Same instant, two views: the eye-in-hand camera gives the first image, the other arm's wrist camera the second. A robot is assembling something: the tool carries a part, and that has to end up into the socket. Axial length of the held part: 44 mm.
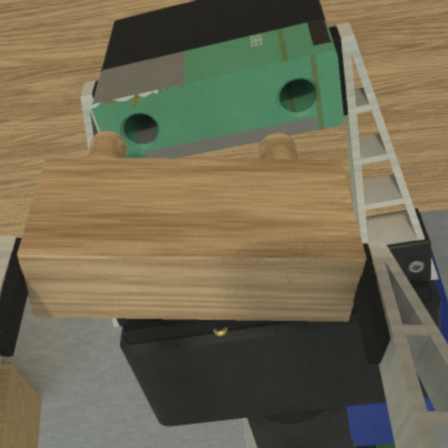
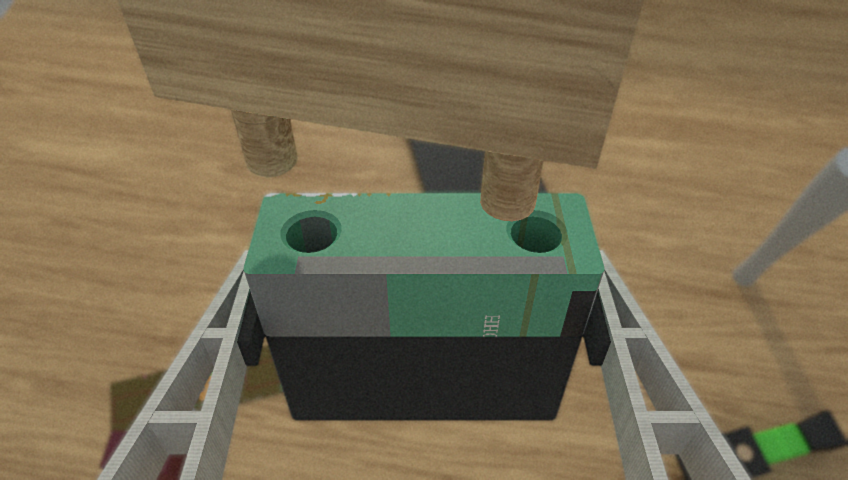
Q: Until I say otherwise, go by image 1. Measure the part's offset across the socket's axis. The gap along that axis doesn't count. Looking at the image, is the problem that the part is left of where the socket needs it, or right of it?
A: It's left of it.
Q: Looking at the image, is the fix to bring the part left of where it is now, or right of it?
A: The fix is to bring it right.
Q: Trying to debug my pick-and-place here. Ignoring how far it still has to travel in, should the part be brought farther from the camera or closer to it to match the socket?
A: Closer
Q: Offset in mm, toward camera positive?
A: -1.6 mm
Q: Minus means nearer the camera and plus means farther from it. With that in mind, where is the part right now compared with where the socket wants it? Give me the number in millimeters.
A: +1.6 mm
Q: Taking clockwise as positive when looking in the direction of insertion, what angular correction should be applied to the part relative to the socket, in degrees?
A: -14°
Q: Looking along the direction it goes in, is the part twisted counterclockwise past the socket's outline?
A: No.
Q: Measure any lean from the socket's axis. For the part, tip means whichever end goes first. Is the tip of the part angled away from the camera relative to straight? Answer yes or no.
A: no
